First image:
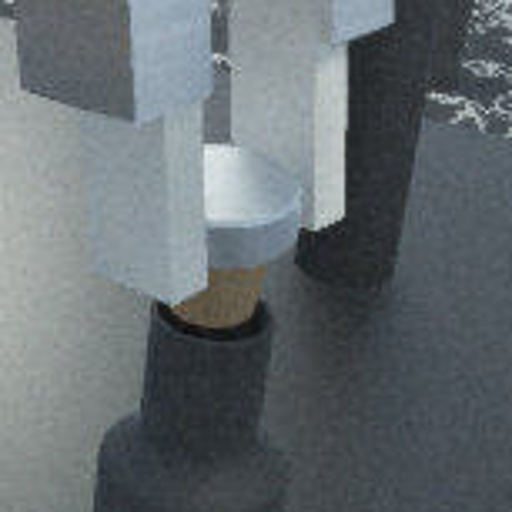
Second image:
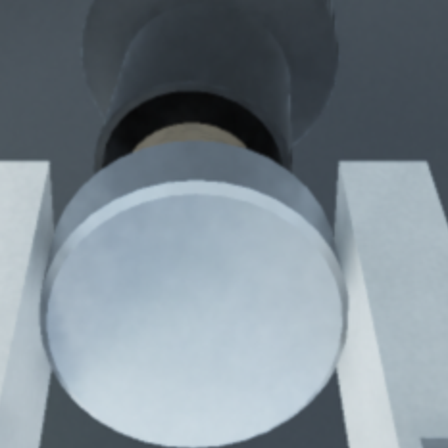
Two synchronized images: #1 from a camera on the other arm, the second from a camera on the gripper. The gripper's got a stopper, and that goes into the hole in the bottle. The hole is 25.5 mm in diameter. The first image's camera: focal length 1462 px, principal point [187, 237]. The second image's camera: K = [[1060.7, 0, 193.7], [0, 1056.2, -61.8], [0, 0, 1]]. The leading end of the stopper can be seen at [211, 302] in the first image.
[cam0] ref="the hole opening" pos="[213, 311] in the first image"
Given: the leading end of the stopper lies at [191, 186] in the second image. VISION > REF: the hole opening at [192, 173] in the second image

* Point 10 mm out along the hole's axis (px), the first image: [218, 272]
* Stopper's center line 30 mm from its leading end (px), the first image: [220, 184]
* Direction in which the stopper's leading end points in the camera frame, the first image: [-0.06, 0.85, 0.52]
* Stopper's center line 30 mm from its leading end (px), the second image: [194, 321]
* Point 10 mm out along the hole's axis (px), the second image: [186, 211]
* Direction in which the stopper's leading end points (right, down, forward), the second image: [-0.02, -0.28, 0.96]
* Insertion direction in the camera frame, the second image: [0.07, -0.30, 0.95]
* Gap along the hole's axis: 0.19 cm
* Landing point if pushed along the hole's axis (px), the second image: [192, 179]
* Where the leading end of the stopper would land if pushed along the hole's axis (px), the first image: [210, 309]

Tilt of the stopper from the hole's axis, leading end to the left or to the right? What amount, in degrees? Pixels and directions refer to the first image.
Right, 2°

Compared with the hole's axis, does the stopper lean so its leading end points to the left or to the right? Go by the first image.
Right

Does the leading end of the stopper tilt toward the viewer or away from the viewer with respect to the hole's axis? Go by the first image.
Away

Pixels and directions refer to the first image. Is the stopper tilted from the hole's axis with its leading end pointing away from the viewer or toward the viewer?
Away

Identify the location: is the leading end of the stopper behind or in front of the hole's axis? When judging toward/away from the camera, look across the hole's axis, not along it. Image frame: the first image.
Behind

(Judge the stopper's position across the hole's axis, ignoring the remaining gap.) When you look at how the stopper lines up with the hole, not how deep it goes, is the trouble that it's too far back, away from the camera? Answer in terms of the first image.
Yes
